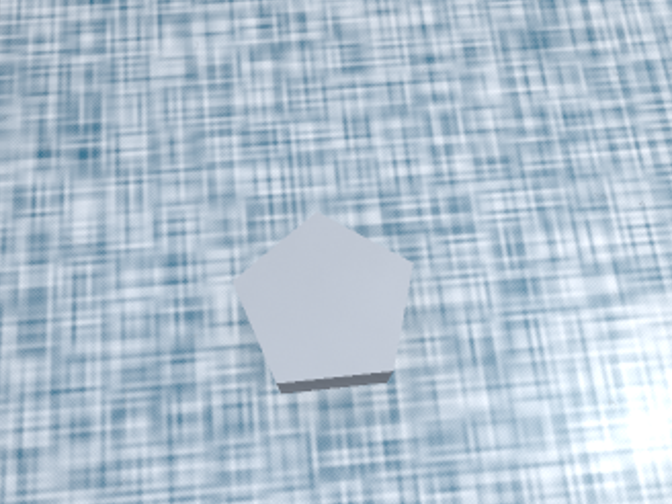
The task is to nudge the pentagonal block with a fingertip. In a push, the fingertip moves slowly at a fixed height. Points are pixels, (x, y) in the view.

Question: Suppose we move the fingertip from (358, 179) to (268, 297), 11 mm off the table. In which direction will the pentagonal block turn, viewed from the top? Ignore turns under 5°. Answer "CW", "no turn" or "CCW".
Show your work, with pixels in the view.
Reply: In the view, it goes mostly down.
The center of mass is at (326, 309).
The push's line passes left of the center of mass.
Pushing down, left of the center of mass, turns it counterclockwise.
Answer: CCW
